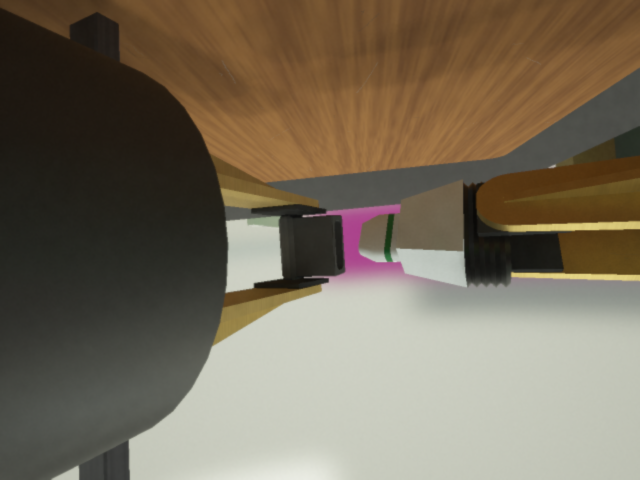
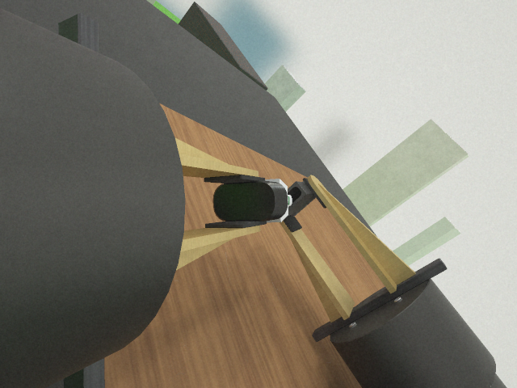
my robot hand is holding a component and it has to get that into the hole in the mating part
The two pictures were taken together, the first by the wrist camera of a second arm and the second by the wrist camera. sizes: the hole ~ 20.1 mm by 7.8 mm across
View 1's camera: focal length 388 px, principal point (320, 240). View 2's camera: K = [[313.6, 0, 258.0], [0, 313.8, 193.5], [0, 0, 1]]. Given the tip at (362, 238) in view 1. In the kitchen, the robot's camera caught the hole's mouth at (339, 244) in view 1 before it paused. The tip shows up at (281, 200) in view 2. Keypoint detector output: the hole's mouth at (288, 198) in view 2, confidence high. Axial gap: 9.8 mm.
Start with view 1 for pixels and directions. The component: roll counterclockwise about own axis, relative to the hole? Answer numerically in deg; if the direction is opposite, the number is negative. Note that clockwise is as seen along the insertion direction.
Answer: -38
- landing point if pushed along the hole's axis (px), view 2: (286, 200)
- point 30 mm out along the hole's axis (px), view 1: (414, 241)
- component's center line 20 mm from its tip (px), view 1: (413, 236)
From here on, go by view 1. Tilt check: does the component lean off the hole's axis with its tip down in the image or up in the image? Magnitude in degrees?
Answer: 0°
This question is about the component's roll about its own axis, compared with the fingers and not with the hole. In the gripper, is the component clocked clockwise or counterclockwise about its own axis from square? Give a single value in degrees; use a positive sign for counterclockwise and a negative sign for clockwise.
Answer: 0
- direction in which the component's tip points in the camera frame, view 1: [-0.92, 0.05, 0.40]
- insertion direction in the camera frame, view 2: [0.45, 0.01, 0.89]
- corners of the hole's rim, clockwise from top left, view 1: (334, 220), (340, 219), (343, 268), (337, 270)
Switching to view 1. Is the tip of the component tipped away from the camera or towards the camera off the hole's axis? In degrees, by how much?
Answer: 0°
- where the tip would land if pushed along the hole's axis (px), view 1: (338, 239)
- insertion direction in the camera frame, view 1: [-0.92, 0.05, 0.40]
